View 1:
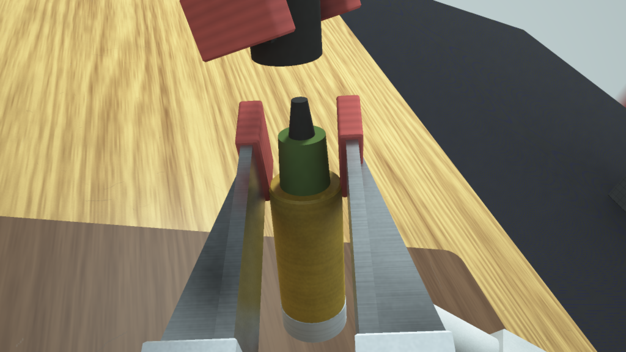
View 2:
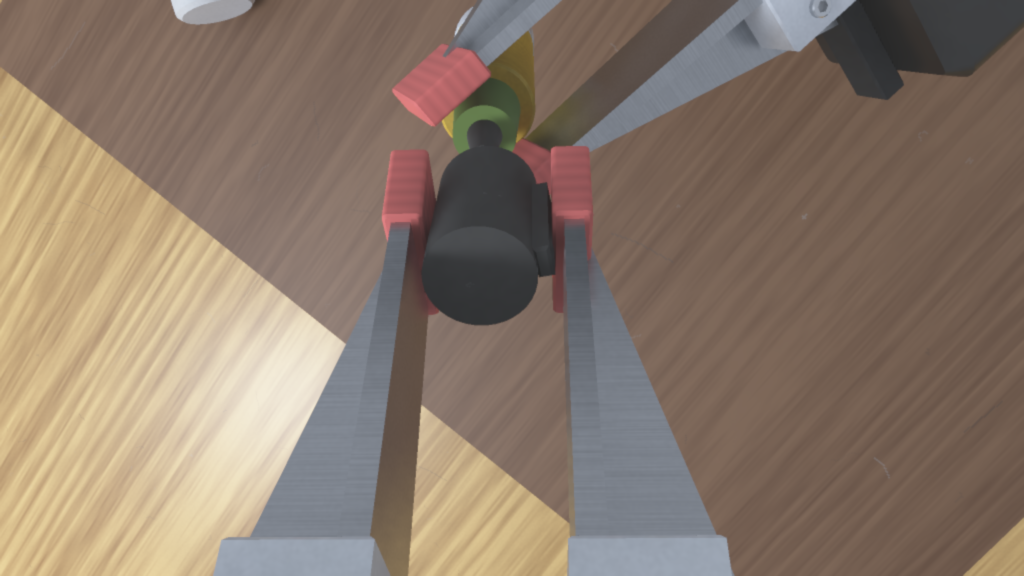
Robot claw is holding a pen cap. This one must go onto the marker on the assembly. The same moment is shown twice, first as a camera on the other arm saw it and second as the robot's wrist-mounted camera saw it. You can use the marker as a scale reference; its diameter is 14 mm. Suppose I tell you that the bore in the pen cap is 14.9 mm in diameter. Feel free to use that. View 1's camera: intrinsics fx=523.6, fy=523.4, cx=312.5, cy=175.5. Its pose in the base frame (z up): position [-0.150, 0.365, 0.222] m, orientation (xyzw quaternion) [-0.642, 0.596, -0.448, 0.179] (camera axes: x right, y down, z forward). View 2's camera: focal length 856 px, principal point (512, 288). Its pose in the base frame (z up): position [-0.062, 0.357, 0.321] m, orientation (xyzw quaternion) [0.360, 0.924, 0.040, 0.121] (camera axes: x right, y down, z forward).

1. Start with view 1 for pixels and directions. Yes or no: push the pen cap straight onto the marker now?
No. Move the pen cap 2 mm right. Then push it straight on.

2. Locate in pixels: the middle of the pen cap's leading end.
(286, 56)

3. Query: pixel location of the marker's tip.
(299, 99)

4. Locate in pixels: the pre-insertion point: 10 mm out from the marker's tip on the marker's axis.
(296, 60)

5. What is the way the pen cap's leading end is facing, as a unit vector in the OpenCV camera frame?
[0.05, 0.87, 0.48]

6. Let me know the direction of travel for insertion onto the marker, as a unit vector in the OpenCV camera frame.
[0.05, 0.87, 0.49]

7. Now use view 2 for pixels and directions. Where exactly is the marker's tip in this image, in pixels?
(482, 156)

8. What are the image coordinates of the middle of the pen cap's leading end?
(488, 190)

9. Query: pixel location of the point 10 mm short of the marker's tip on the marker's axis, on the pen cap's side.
(480, 178)

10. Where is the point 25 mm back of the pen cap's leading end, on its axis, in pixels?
(481, 263)

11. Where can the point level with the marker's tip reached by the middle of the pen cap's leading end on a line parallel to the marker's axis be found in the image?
(490, 164)

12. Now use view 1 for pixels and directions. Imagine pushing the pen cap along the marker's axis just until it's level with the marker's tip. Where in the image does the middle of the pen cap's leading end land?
(290, 100)
